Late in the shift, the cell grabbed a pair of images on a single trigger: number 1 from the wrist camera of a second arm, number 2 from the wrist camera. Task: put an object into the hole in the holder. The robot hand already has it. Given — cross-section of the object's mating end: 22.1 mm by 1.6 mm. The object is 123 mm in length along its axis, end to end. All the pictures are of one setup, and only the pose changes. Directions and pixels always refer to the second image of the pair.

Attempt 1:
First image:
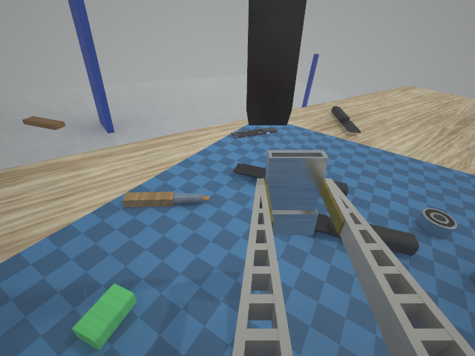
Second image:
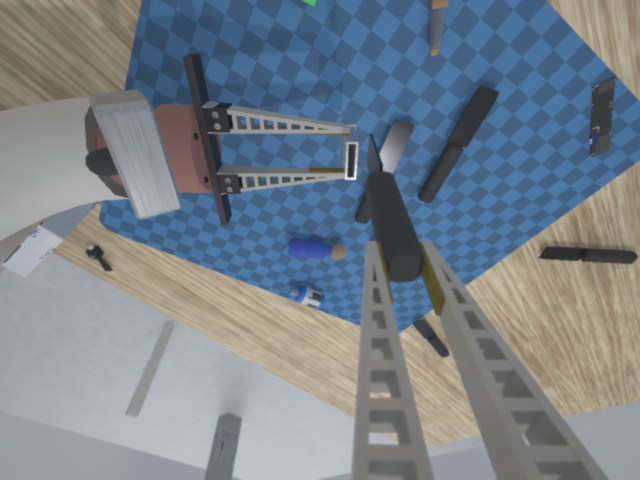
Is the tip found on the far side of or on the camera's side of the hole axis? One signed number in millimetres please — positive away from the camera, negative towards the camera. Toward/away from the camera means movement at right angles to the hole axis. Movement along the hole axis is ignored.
-11
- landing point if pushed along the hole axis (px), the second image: (366, 141)

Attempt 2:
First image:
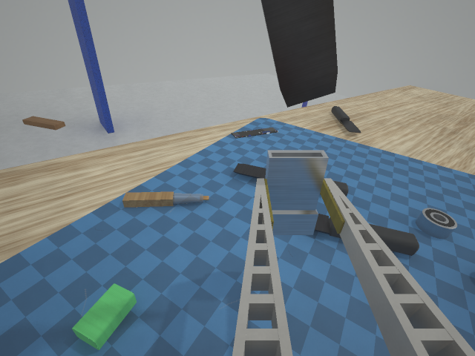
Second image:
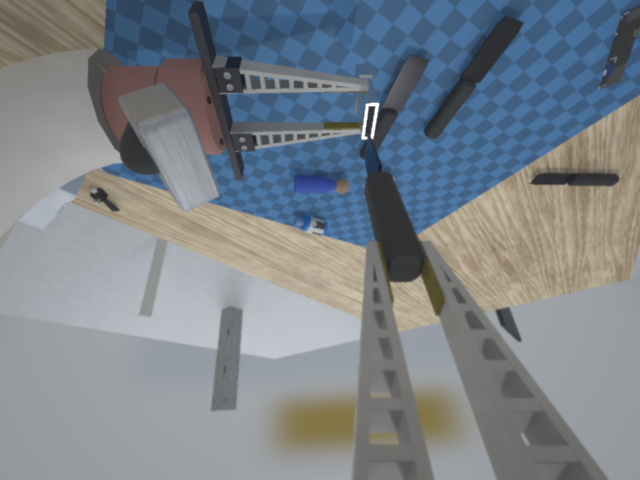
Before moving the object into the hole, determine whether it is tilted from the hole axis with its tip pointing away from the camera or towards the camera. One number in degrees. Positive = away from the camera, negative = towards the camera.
18.4
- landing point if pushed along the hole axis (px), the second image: (361, 122)
